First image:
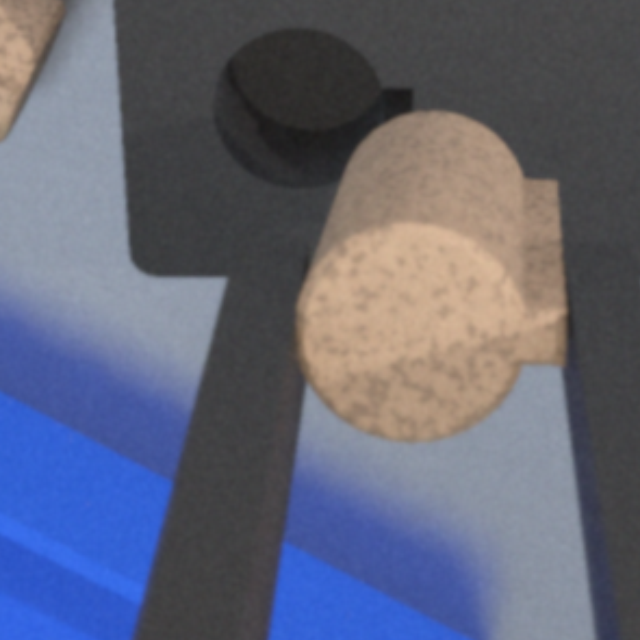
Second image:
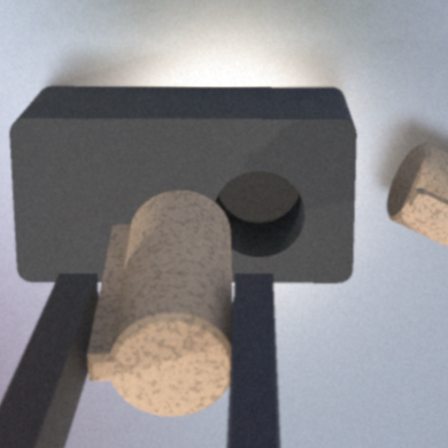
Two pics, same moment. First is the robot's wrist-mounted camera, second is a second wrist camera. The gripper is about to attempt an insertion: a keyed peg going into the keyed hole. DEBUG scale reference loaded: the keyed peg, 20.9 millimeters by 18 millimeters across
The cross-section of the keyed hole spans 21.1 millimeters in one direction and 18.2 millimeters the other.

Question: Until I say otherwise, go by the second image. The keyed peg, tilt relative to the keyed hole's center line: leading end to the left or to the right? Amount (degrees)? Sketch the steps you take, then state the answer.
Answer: Leading end at (180, 232)
30 mm back along its center line: (173, 342)
If it were straight, that would be at (163, 319)
The difference has a component of 11.4 px to the right
At about 6.79 px/mm, that's 11.4 / 6.79 = 1.7 mm
Its back end leans asin(1.7 / 30) = 3° that way, so its leading end points to the left
=> Left, 3 deg
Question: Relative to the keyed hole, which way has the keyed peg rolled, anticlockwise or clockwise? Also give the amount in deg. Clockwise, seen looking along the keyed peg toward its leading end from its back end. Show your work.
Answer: Across its leading end, its midline runs from (126, 233) to (233, 231)
Matched to the keyed hole, that would run from (126, 233) to (233, 231)
So it's rolled about 0°
=> 0 deg
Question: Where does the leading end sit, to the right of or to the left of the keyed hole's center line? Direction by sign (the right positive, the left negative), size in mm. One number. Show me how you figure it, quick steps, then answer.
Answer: Leading end at (180, 232), keyed hole at (259, 214)
Gap along the axis ≈ 15.3 mm
Pushed straight in, it lands at (186, 199)
Its miss has a component of 73.5 px to the left
Scale that way ≈ 5.08 px/mm
Offset = 73.5 / 5.08 = 14.5 mm
=> -14.5
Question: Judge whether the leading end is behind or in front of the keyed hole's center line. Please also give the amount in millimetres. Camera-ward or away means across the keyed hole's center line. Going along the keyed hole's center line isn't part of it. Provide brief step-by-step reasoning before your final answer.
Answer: The second image: leading end at (180, 232), keyed hole at (259, 214)
The first image: leading end at (433, 198), keyed hole at (299, 109)
Let g be the gap along the axis, d the offset away from the second image's camera, and s the offset to the right in the second image
s ≈ -14.5 mm
In the second image it looks 3.0 mm out along the axis: 0.4 g + 0.91 d + 0.09 s = 3.0
In the first image it looks 5.7 mm out along the axis: 0.37 g - 0.92 d + 0.13 s = 5.7
Solving: g = 15.4 mm, d = -2.0 mm
=> In front, 2.0 mm
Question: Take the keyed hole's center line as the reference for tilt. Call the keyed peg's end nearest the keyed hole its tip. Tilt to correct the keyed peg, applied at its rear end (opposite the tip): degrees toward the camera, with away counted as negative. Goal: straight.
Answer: 7°
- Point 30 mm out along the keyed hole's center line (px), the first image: (271, 233)
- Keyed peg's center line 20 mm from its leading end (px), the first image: (421, 268)
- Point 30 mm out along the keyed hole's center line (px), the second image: (259, 289)
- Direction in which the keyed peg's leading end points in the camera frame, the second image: [-0.04, -0.33, 0.94]
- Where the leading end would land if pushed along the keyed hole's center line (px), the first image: (434, 138)
